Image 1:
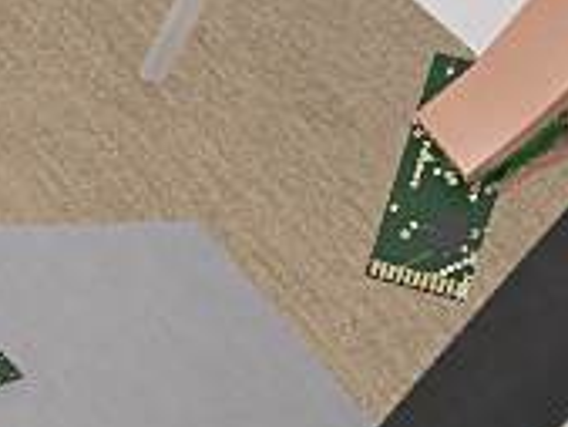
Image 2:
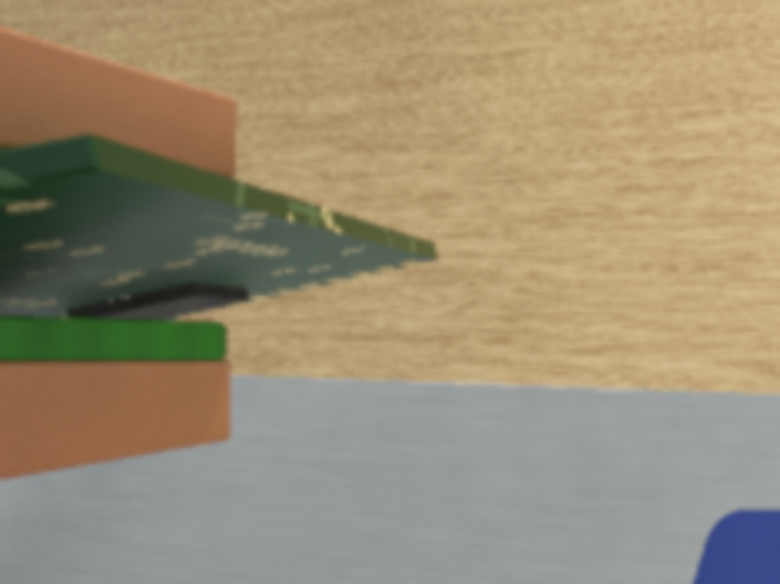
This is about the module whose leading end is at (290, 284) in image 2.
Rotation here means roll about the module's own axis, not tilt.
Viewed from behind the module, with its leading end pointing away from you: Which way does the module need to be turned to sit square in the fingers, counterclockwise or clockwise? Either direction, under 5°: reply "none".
clockwise
